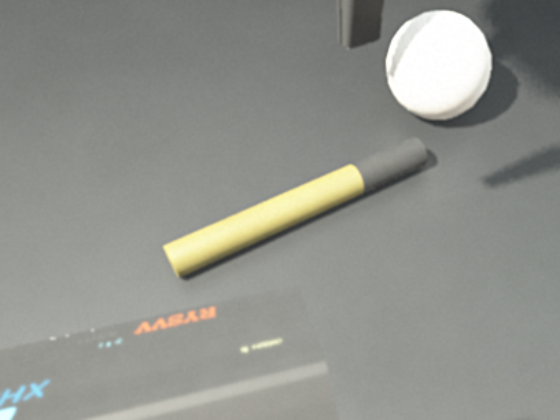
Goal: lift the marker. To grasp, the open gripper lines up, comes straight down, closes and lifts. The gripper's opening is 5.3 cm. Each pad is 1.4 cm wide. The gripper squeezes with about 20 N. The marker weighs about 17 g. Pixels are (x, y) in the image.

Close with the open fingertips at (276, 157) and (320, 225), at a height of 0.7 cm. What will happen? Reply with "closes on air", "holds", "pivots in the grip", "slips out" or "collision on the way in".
holds
